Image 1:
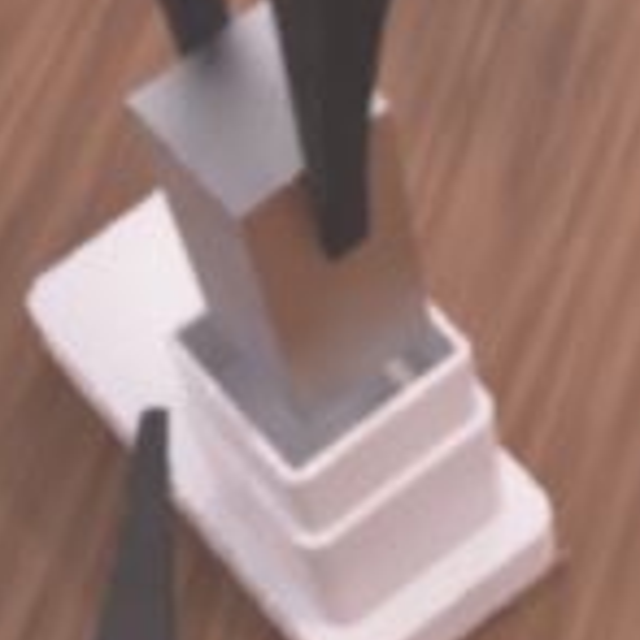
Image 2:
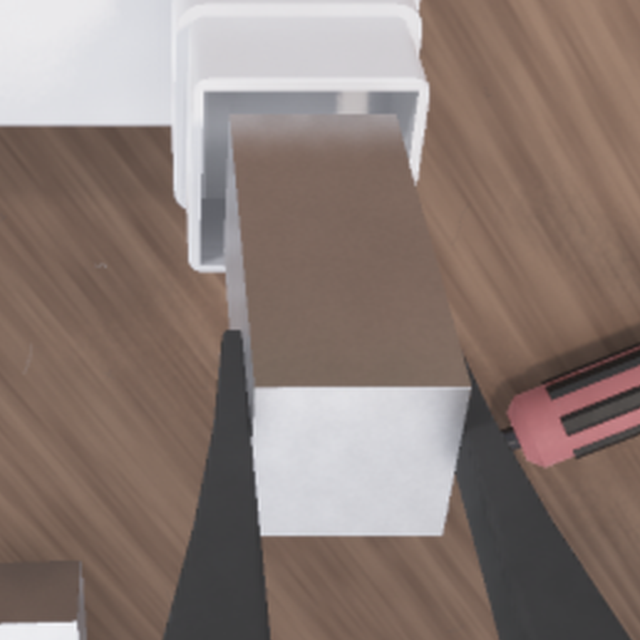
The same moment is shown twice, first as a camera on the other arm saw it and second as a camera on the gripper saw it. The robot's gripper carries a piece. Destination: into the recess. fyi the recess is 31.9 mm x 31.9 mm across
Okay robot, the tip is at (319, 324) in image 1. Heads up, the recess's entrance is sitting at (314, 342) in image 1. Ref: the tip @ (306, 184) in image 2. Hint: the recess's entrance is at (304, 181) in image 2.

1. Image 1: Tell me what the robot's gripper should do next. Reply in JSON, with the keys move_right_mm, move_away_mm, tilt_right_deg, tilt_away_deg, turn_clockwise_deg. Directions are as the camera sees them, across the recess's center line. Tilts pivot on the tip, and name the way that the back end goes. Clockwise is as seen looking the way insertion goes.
{"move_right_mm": -1.6, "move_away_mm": -0.7, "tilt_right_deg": 0, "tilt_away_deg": 0, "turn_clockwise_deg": 0}
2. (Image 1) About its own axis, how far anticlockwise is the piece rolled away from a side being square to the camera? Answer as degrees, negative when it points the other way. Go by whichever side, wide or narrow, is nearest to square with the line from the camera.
24
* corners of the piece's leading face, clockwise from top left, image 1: (209, 319), (334, 227), (432, 330), (304, 426)
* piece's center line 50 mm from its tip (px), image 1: (269, 148)
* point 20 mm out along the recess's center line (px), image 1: (295, 279)
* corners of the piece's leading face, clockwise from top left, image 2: (229, 114), (396, 114), (378, 250), (223, 250)
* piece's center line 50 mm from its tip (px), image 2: (343, 404)
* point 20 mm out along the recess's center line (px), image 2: (316, 257)
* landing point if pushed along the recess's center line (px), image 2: (304, 172)
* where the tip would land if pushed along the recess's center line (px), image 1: (322, 335)
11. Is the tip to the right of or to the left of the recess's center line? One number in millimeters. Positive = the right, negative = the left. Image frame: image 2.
0
